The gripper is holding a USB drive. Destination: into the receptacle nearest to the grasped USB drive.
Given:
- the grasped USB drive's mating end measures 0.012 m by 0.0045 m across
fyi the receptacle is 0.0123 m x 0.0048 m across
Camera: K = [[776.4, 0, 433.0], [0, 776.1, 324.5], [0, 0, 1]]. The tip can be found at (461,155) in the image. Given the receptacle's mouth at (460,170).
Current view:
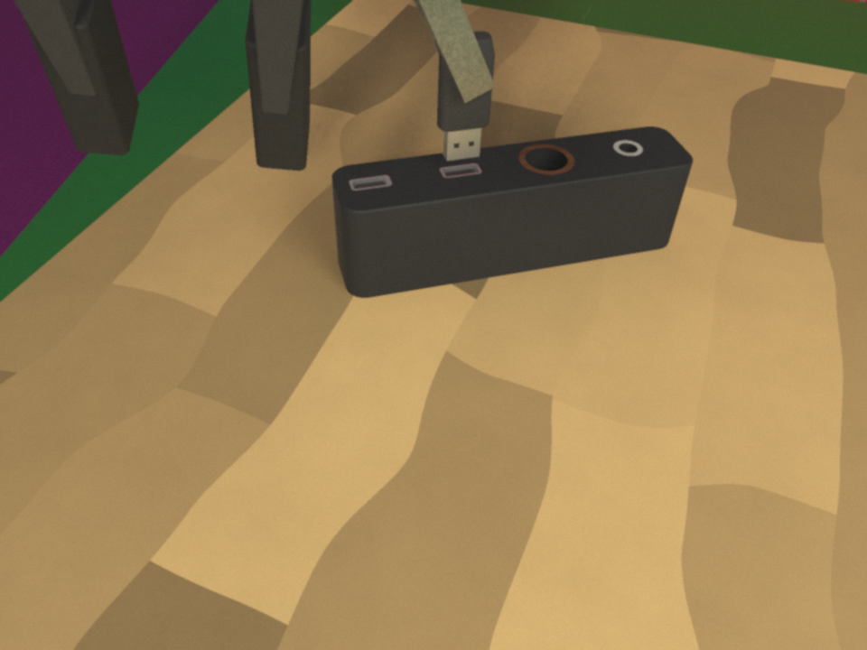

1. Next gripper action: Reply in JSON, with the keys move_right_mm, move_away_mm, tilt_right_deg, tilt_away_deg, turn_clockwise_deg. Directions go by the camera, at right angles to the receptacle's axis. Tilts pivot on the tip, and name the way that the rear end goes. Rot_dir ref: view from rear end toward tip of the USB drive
{"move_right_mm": 0.1, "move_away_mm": 0.0, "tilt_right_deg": 0, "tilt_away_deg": 0, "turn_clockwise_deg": 0}
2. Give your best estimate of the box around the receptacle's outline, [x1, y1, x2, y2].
[442, 164, 479, 176]
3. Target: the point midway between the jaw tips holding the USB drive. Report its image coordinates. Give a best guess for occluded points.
(470,81)
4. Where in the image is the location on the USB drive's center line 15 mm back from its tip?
(463,116)
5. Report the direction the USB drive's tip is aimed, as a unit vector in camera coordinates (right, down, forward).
[-0.03, 0.72, 0.70]
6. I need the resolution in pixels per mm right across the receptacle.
2.8
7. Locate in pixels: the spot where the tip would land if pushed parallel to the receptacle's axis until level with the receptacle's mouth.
(460,170)
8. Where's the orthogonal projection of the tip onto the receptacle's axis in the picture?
(461,155)
